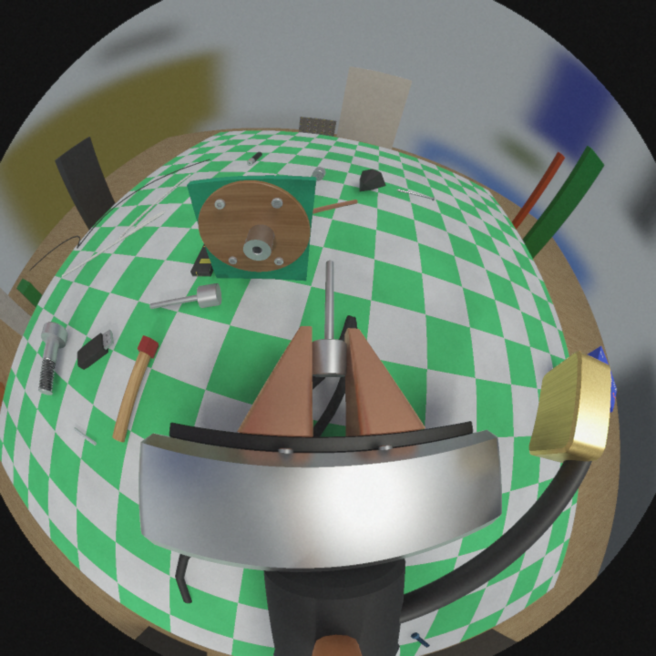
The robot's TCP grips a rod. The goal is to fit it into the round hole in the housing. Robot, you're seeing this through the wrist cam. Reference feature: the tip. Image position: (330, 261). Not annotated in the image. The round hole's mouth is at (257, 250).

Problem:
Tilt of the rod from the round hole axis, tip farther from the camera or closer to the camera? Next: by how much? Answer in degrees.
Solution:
Closer, 10.7°

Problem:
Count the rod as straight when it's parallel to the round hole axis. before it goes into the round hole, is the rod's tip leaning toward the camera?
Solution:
yes
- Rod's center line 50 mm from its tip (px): (328, 356)
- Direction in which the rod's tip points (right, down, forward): [0.01, -0.95, 0.31]
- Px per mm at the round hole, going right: 1.7
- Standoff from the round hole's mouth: 11 mm
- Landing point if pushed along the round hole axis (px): (329, 248)
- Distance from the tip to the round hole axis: 42 mm
